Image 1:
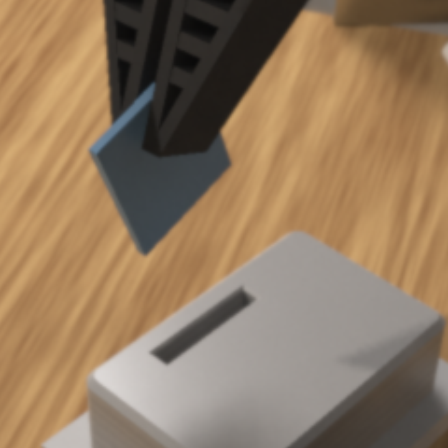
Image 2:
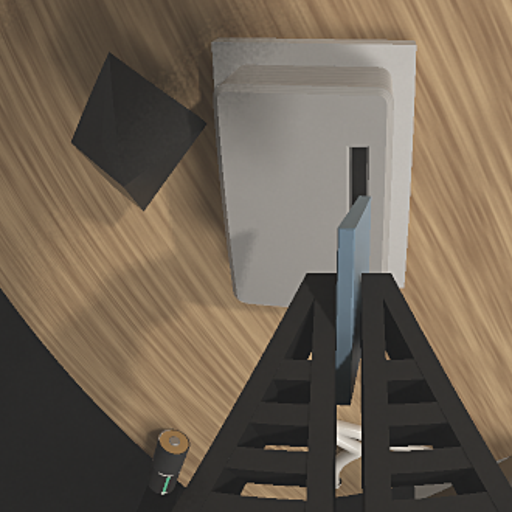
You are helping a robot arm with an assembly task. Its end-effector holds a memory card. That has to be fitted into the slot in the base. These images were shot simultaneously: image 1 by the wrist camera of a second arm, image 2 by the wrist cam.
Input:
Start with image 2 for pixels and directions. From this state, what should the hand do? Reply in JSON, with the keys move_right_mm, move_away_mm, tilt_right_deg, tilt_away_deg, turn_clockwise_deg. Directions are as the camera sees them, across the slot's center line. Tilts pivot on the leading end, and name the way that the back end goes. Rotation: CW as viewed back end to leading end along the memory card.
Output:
{"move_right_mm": -2.3, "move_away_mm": 3.6, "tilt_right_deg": 4, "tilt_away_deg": 21, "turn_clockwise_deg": 1}
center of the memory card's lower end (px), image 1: (185,208)
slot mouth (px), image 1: (206,324)
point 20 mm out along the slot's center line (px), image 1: (207,247)
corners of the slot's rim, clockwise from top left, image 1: (152,352), (243,287), (257,297), (167,362)
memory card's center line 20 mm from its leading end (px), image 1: (159,144)
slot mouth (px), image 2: (357,198)
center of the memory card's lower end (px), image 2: (363,260)
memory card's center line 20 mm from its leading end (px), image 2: (353,293)
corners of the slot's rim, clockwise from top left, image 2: (349,148), (366,148), (365,244), (348,243)
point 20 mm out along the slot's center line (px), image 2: (352,245)
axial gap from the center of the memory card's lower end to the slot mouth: 30.2 mm
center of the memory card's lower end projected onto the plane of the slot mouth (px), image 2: (368,185)
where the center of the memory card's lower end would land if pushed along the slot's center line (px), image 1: (185,326)
